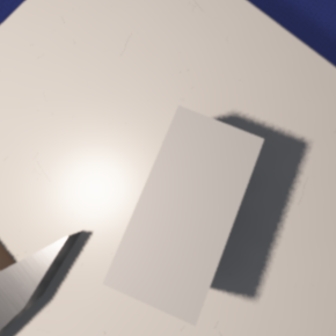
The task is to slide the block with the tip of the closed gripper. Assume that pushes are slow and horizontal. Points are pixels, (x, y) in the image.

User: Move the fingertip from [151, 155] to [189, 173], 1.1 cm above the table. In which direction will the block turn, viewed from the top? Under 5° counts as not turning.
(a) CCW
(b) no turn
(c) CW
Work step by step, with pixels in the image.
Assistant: In the image, it goes mostly right.
The center of mass is at [189, 204].
The push's line passes above the center of mass.
Pushing right, above the center of mass, turns it clockwise.
Answer: c
